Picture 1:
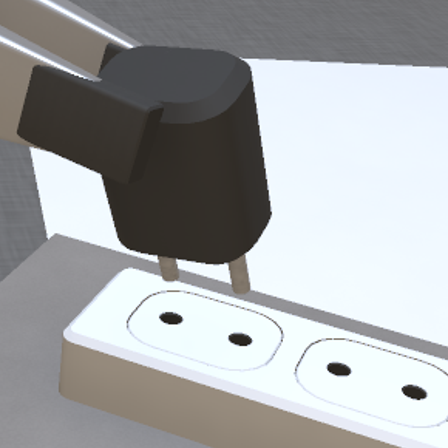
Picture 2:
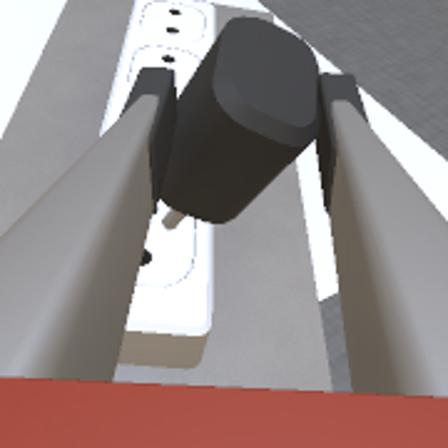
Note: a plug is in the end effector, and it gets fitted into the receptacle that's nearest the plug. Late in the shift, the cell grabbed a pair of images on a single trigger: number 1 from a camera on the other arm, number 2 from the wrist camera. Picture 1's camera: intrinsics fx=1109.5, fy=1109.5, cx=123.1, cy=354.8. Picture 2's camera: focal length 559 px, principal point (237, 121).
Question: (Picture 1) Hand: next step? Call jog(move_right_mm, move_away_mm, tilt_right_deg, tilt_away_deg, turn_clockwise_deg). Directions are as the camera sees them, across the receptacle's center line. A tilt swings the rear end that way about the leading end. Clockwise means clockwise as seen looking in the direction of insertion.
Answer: jog(1.6, 6.8, 15, 13, -4)
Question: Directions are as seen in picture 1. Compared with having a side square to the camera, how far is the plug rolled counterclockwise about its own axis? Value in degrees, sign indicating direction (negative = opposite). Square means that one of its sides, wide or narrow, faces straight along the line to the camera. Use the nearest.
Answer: -31
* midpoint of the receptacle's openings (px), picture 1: (205, 328)
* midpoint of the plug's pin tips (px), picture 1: (206, 283)
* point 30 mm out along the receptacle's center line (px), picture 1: (222, 224)
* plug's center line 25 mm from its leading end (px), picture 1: (189, 201)
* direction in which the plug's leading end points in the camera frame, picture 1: [0.20, 0.71, 0.68]
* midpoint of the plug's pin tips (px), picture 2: (175, 195)
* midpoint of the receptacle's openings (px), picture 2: (145, 231)
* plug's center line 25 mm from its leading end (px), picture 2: (211, 150)
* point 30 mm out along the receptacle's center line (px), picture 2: (155, 160)
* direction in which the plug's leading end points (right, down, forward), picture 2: [-0.46, 0.56, 0.69]
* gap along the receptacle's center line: 16.9 mm
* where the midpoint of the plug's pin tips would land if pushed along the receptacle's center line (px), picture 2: (168, 233)
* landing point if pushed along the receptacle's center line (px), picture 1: (196, 341)
